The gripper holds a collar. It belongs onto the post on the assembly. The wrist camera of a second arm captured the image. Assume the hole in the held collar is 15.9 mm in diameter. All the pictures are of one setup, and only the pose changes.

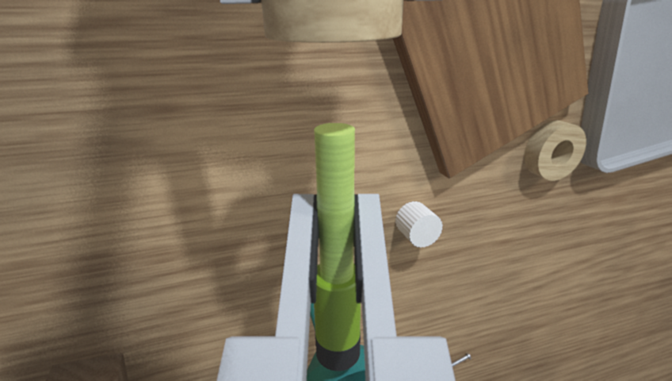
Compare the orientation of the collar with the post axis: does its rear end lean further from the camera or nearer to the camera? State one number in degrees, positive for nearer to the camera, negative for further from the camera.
0
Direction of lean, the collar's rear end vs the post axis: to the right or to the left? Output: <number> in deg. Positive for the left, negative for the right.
0
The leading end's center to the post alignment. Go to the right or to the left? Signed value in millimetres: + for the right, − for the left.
0
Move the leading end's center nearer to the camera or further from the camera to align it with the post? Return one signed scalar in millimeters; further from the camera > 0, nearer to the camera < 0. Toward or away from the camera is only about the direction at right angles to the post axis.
0

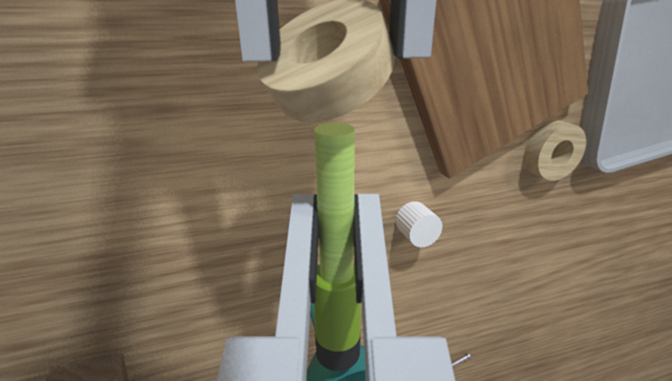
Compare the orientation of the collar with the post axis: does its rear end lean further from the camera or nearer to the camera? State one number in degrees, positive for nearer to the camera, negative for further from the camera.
26
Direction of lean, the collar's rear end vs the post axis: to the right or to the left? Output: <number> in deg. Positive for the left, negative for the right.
21
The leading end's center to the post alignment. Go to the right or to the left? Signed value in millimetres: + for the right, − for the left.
0
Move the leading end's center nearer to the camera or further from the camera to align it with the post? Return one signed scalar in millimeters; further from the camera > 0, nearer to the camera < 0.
-3

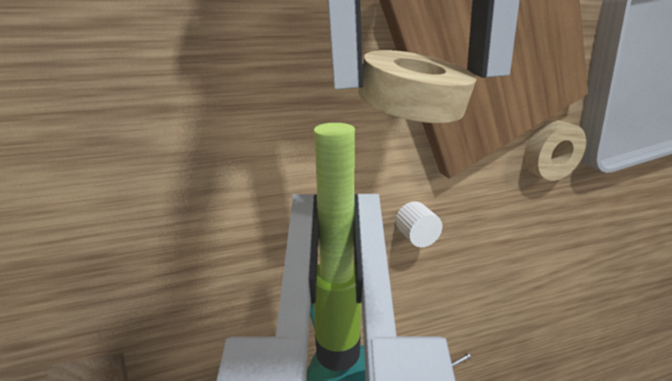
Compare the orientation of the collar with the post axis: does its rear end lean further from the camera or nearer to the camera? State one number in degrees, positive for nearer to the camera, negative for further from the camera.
4
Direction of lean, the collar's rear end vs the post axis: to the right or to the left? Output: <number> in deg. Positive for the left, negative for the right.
-10
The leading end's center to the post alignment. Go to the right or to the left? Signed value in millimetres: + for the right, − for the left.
-22
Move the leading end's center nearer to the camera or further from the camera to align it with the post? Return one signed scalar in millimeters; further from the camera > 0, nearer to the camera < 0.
-19
